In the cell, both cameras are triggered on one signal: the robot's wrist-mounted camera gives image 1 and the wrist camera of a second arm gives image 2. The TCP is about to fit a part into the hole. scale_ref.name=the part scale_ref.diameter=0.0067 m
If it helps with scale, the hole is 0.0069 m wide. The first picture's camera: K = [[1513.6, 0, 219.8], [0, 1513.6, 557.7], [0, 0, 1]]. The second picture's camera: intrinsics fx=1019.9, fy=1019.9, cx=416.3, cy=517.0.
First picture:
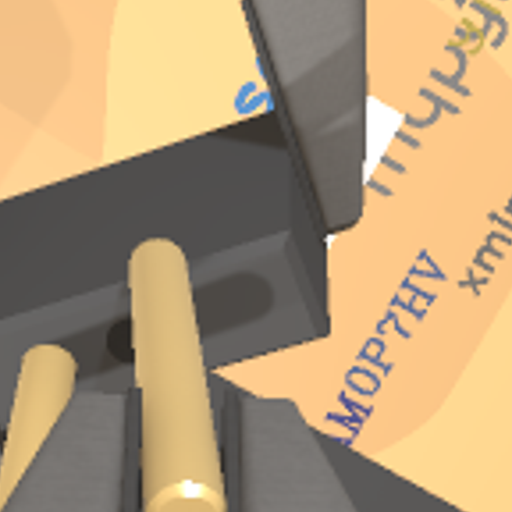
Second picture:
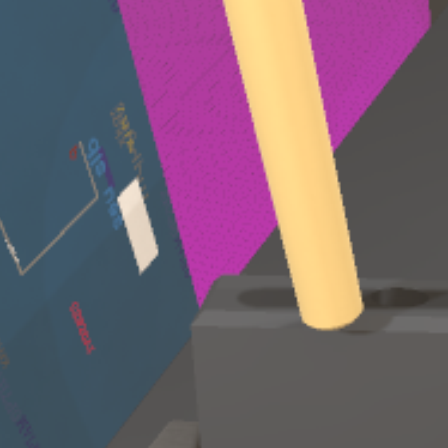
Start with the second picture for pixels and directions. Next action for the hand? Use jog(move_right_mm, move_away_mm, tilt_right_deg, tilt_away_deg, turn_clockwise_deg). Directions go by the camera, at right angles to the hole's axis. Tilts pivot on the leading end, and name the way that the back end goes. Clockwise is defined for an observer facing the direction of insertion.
jog(7.3, 9.4, 10, 11, 0)
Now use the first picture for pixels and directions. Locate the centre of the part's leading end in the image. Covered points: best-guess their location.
(157, 264)
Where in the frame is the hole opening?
(134, 342)
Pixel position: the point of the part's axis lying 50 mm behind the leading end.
(177, 439)
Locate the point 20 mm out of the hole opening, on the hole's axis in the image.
(122, 443)
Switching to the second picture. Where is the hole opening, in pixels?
(399, 297)
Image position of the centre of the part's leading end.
(333, 317)
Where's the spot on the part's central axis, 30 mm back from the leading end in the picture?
(267, 19)
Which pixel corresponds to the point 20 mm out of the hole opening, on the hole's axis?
(404, 113)
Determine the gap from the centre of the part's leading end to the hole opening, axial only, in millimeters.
1 mm
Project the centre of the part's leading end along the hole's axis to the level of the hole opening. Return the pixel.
(333, 324)
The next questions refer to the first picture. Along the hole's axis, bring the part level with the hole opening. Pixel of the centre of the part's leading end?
(158, 261)
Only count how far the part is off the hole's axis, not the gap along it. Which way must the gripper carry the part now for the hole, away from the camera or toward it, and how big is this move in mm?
Away from the camera, 12 mm.
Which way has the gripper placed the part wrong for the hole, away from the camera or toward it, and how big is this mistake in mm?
Toward the camera, 12 mm.
